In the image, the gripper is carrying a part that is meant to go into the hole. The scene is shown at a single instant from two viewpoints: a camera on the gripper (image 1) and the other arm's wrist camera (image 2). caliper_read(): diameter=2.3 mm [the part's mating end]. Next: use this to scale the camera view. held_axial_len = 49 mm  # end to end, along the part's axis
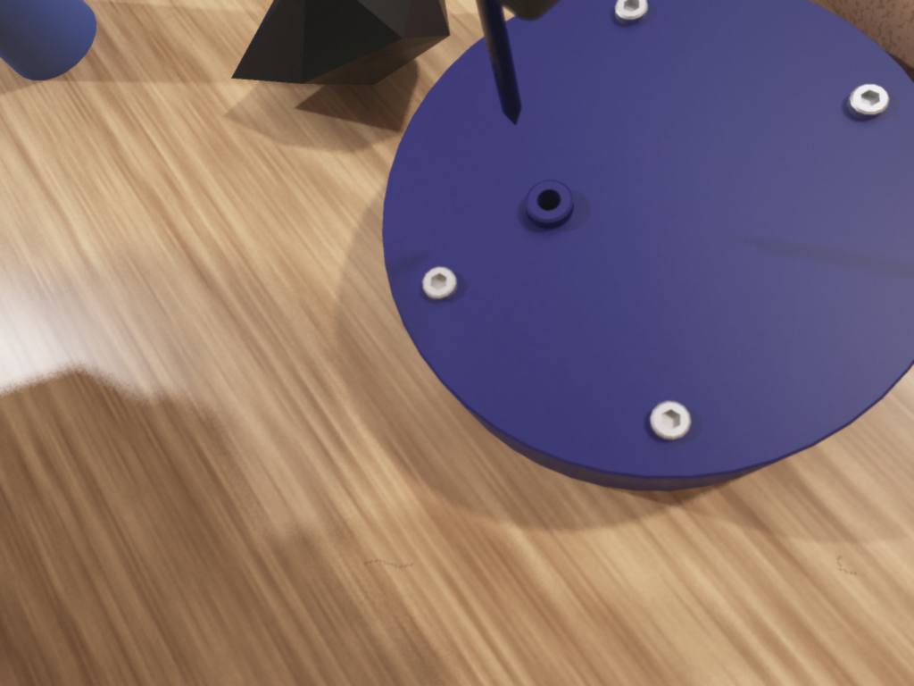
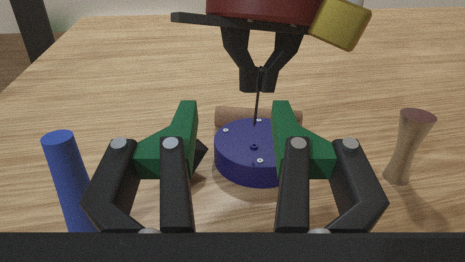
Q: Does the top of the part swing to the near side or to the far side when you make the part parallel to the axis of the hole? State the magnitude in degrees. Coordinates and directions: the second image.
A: Far side, 2°
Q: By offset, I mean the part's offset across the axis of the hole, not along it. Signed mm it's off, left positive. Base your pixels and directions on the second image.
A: 1 mm
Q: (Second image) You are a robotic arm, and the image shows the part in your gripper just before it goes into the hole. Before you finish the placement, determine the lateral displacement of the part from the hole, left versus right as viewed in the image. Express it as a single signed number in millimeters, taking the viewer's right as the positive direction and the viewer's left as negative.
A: -1 mm
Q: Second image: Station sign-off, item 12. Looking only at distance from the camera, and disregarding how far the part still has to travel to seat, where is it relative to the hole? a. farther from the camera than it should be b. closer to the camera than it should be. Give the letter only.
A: b
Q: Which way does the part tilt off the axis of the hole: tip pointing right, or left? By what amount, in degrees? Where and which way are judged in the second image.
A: Left, 3°
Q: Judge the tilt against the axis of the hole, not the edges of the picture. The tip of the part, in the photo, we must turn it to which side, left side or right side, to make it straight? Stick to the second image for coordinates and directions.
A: right
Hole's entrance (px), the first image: (548, 199)
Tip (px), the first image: (515, 123)
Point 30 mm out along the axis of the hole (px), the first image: (532, 64)
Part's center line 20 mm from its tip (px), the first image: (490, 9)
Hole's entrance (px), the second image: (254, 145)
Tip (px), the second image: (254, 126)
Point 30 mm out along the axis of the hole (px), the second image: (255, 114)
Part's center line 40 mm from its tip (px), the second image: (259, 81)
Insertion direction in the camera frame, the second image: [-0.01, 0.86, 0.51]
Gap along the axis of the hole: 20 mm
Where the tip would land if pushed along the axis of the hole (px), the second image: (253, 146)
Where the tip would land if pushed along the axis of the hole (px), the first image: (529, 201)
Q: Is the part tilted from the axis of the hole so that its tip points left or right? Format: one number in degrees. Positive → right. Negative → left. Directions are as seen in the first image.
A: 1
